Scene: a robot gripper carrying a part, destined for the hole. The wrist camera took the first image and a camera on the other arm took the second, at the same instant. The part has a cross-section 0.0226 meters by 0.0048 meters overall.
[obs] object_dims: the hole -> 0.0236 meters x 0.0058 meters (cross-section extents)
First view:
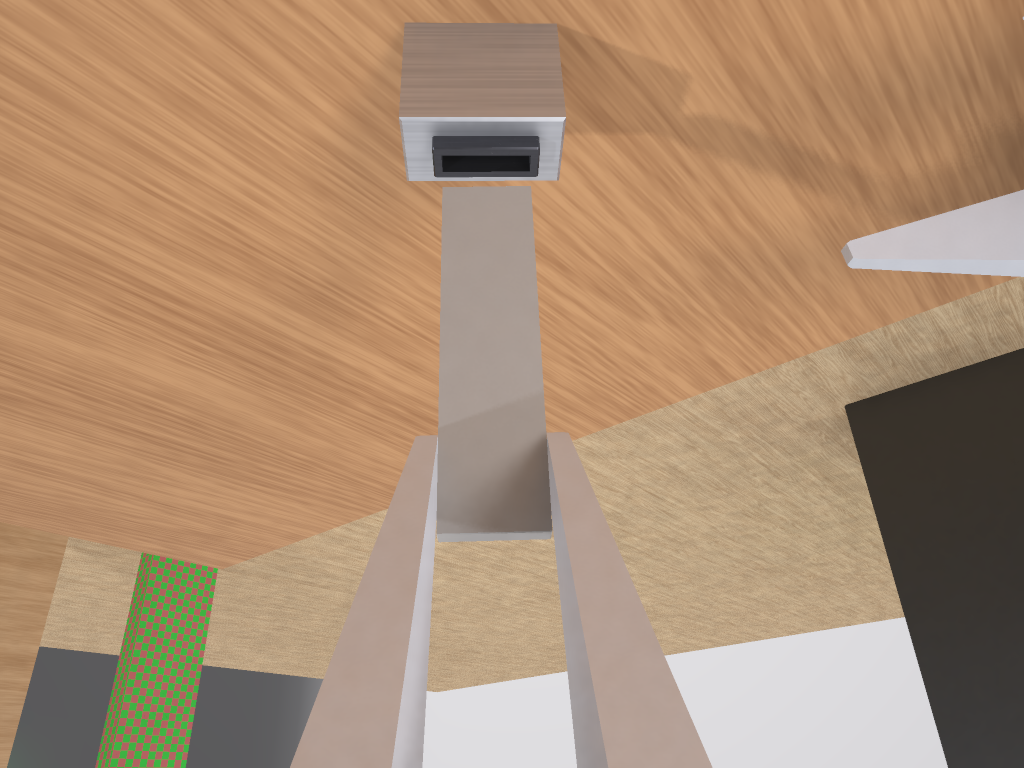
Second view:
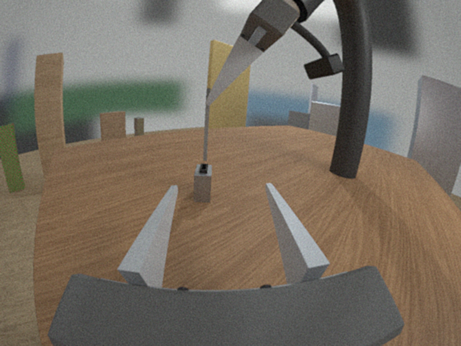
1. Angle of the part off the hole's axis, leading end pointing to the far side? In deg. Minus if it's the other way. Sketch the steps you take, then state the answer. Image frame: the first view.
Leading end at (486, 192)
50 mm back along its center line: (490, 357)
If it were straight, that would be at (490, 357)
The difference has a component of 0.0 px to the near side
At about 2.34 px/mm, that's 0.0 / 2.34 = 0.0 mm
Its rear end leans asin(0.0 / 50) = 0° that way
=> 0
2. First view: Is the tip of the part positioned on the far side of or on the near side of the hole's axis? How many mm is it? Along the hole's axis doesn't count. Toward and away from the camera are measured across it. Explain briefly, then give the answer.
The first view: leading end at (486, 192), hole at (486, 163)
The second view: leading end at (205, 158), hole at (203, 166)
Let g be the gap along the axis, d the offset away from the first view's camera, and s the offset to the right in the first view
s ≈ 0.0 mm
In the first view it looks 7.2 mm out along the axis: 0.69 g + 0.72 d = 7.2
In the second view it looks 1.3 mm across the axis (right is positive): -1.0 d - 0.02 s = 1.3
Solving: g = 11.8 mm, d = -1.3 mm
=> Near side, 1.3 mm
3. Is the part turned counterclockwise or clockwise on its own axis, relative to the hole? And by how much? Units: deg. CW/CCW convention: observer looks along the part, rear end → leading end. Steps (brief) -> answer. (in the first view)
Across its leading end, its midline runs from (443, 193) to (530, 192)
Matched to the hole, that would run from (443, 192) to (530, 192)
So it's rolled about 1° counterclockwise
=> Counterclockwise, 1°
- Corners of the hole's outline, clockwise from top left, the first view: (441, 155), (530, 155), (529, 171), (442, 171)
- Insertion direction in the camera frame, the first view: [-0.03, -0.87, 0.49]
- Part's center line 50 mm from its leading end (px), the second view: (206, 121)
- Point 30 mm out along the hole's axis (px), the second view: (204, 145)
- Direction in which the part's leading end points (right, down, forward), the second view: [-0.07, 0.93, 0.35]
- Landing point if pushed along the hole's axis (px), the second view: (204, 166)
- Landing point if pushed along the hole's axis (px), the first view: (486, 159)
